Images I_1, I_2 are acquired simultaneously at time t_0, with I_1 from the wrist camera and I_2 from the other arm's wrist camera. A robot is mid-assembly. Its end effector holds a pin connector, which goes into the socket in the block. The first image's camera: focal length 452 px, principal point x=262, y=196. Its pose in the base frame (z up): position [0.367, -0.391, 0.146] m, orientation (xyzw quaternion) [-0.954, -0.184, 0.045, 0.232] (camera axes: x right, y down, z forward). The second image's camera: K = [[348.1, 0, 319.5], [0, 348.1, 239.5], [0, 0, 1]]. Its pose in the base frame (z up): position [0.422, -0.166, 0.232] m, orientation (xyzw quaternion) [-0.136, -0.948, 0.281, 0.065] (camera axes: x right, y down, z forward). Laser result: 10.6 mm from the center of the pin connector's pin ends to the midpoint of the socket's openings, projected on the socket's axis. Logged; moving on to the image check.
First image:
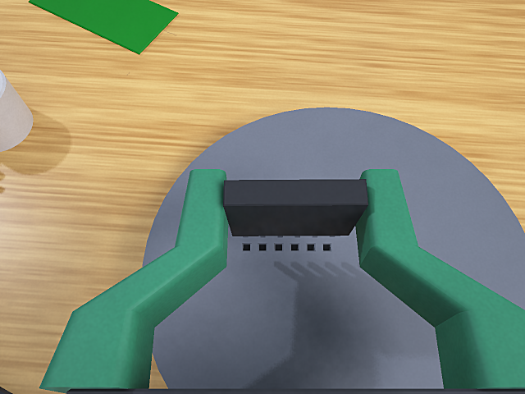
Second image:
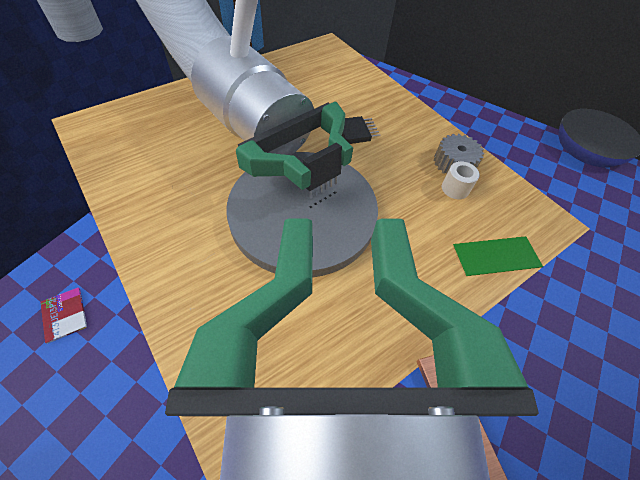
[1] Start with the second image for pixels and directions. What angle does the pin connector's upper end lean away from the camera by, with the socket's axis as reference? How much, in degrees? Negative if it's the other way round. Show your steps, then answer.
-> Bottom at x=323, y=190
30 mm back along its center line: x=322, y=160
If it were straight, that would be at x=325, y=163
The difference has a component of 3.2 px away from the camera
At about 0.97 px/mm, that's 3.2 / 0.97 = 3.3 mm
Its upper end leans asin(3.3 / 30) = 6° that way, so its bottom points towards the camera
So: +6
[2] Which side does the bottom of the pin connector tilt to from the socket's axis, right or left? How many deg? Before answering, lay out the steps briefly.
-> Bottom at x=323, y=190
30 mm back along its center line: x=322, y=160
If it were straight, that would be at x=325, y=163
The difference has a component of 3.2 px left
At about 1.37 px/mm, that's 3.2 / 1.37 = 2.3 mm
Its upper end leans asin(2.3 / 30) = 4° that way, so its bottom points right
So: Right, 4 degrees
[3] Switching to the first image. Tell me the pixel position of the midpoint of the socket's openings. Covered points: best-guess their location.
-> x=286, y=247
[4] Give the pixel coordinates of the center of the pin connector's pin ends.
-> x=288, y=235
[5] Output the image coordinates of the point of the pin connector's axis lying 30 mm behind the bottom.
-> x=293, y=201
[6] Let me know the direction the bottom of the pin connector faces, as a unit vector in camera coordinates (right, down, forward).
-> [0.02, 0.34, 0.94]
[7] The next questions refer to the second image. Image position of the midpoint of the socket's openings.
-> x=323, y=199
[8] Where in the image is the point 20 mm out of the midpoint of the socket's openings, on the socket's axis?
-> x=324, y=182
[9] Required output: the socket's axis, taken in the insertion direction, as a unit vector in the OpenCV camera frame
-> [-0.05, 0.55, 0.83]
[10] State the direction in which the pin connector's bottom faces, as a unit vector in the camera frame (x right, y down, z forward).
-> [0.03, 0.64, 0.77]
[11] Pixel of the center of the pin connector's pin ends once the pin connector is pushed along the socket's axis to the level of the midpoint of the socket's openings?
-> x=322, y=199
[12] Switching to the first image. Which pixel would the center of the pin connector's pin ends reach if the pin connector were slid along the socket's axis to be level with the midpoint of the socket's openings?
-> x=287, y=247
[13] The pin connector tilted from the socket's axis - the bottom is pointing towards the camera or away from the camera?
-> Away
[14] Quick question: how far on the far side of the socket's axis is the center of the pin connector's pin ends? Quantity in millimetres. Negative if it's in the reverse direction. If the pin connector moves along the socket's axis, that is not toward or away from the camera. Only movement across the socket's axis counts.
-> -0.3
